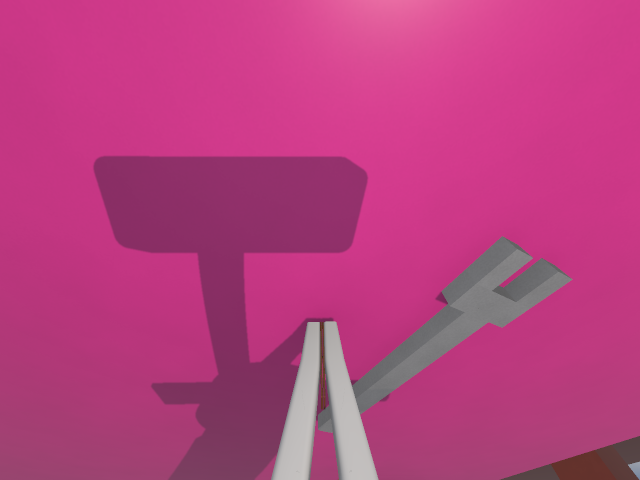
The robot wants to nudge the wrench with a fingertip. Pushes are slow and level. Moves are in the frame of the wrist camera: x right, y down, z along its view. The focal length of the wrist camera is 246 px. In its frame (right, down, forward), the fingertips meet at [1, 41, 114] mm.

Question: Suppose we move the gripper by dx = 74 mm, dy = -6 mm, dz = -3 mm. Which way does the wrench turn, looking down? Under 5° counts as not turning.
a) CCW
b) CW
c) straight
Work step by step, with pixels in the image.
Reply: The push goes from [322, 328] to [486, 317].
In the image, it goes mostly right.
The center of mass is at [407, 359].
The push's line passes above the center of mass.
Pushing right, above the center of mass, turns it clockwise.
Answer: b

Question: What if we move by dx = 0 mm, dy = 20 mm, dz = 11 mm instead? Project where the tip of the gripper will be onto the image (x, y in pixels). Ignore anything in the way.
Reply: [321, 359]

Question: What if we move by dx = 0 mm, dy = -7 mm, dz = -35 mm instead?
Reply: [322, 344]
